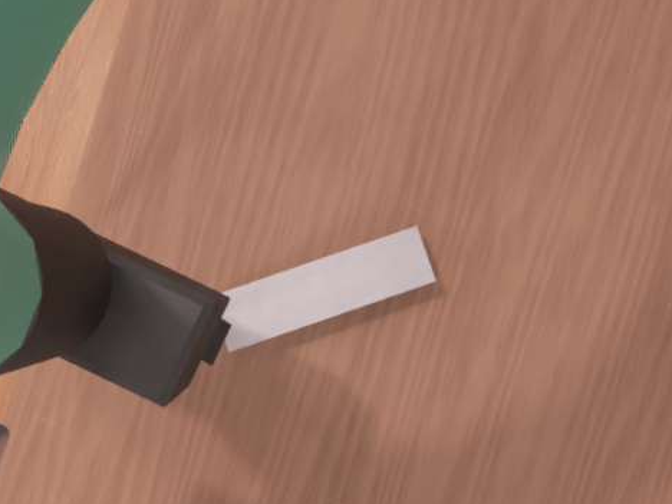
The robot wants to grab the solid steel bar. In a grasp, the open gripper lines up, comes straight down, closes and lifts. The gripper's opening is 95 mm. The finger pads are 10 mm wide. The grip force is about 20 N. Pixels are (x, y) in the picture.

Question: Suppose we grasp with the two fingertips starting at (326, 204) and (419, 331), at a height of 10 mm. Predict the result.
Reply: It swings in the fingers, since they grip too far from its center of mass.
